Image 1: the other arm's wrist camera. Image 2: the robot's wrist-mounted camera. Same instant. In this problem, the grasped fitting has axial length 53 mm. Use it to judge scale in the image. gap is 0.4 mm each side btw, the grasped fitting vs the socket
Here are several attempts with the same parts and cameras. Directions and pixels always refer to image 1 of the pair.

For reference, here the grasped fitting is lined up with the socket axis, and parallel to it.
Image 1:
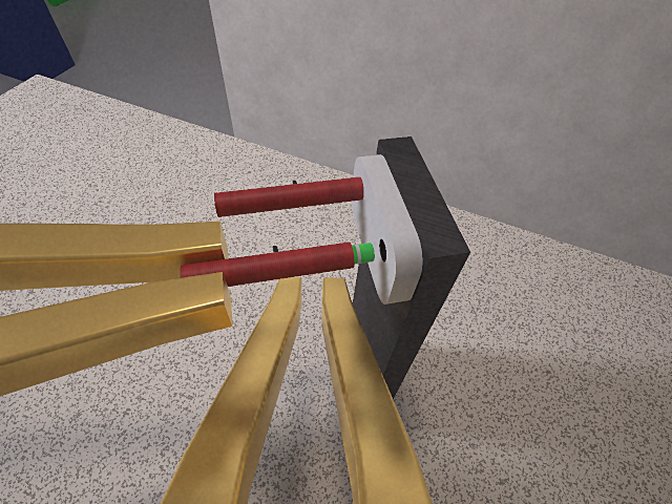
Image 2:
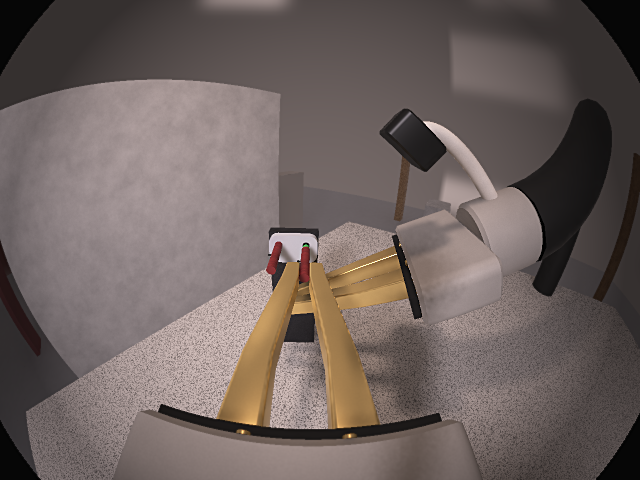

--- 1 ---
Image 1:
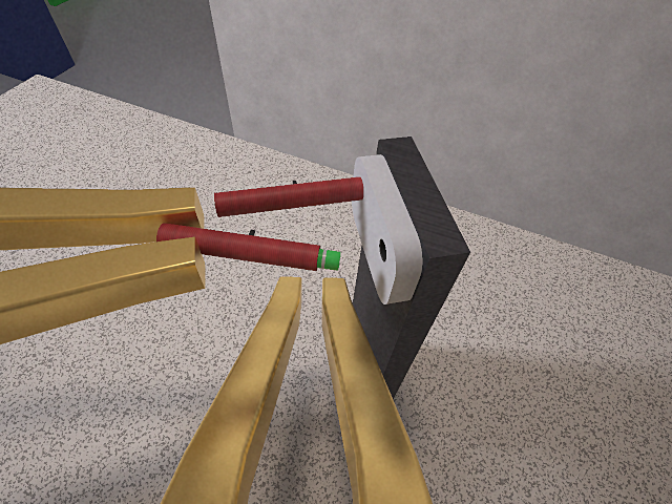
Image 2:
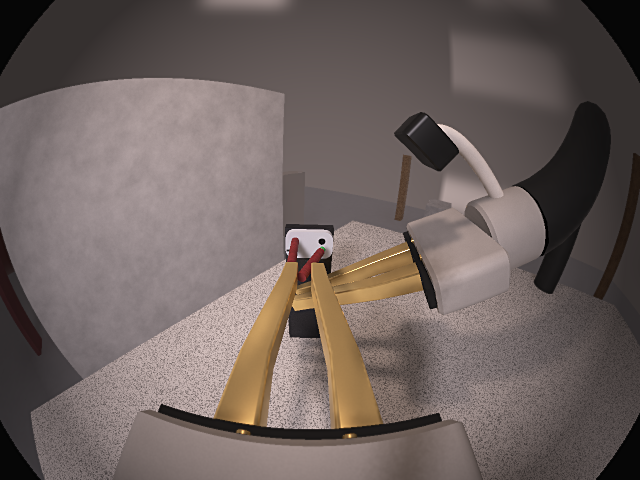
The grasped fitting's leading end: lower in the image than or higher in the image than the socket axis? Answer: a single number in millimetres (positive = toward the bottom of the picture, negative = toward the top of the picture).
1.3
